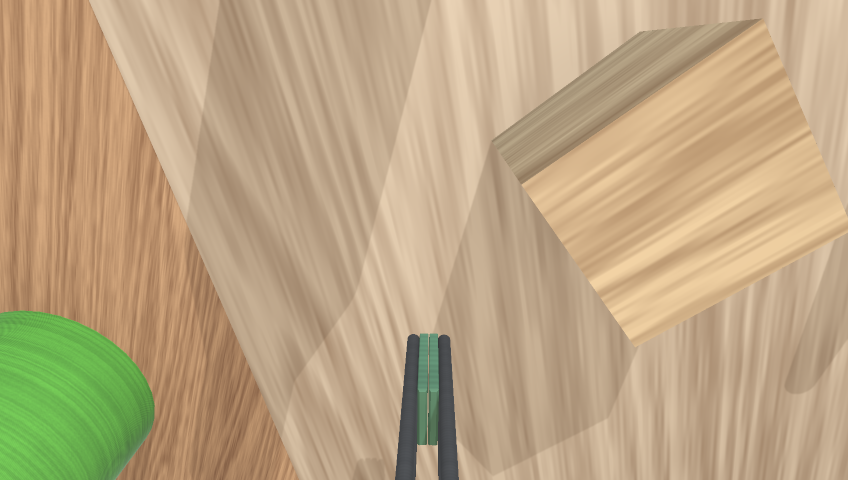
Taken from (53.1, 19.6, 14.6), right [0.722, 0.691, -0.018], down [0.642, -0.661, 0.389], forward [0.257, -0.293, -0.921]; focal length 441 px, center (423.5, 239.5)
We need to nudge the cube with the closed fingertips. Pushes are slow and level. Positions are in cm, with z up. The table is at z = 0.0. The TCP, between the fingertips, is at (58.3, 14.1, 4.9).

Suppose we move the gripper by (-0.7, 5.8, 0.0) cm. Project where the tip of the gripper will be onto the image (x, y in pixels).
(585, 192)

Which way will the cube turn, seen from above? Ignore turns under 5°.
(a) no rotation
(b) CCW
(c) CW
c

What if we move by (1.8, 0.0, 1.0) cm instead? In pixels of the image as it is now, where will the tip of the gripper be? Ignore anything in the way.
(479, 422)

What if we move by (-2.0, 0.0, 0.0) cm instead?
(371, 313)

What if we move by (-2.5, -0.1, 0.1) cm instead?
(355, 305)

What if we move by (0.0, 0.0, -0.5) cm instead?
(428, 346)

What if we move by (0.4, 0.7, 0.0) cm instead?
(456, 351)

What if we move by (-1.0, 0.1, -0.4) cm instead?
(404, 325)

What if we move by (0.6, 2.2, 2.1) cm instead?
(517, 377)
